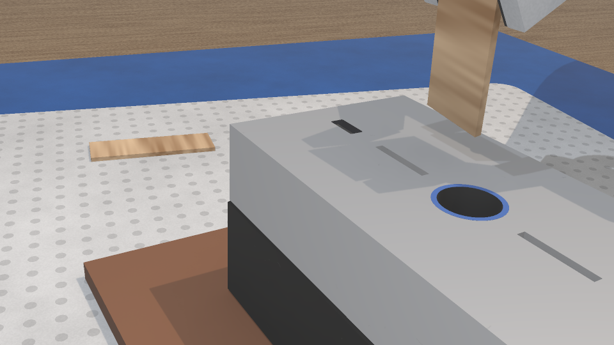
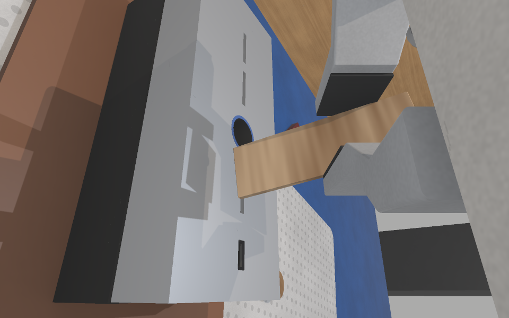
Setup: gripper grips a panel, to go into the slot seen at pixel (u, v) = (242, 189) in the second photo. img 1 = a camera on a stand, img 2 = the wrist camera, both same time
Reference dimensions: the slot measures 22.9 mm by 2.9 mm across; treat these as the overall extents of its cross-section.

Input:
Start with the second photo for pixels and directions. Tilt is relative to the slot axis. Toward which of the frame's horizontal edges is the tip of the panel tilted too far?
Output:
Toward the bottom edge
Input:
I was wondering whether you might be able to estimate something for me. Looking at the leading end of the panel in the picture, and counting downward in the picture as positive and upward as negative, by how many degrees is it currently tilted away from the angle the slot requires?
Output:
+3.3°
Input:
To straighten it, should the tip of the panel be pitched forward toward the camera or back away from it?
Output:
The tip should be pitched back away from the camera.
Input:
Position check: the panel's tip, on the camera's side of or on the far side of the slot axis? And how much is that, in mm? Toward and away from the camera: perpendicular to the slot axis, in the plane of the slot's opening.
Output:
camera's side, 17.5 mm
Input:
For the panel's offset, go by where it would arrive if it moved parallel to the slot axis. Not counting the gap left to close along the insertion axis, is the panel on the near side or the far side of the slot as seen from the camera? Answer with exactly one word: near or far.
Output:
near
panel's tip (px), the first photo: [453, 119]
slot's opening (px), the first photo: [401, 159]
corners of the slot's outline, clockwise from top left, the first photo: [375, 146], [382, 145], [429, 173], [421, 175]
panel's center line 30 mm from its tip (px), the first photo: [465, 30]
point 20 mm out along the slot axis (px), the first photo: [408, 97]
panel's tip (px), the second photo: [236, 172]
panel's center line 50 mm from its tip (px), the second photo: [361, 135]
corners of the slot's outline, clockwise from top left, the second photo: [241, 166], [244, 168], [243, 214], [240, 212]
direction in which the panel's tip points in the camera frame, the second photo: [-0.91, 0.28, 0.30]
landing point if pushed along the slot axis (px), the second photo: [217, 177]
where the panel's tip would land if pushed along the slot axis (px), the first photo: [448, 149]
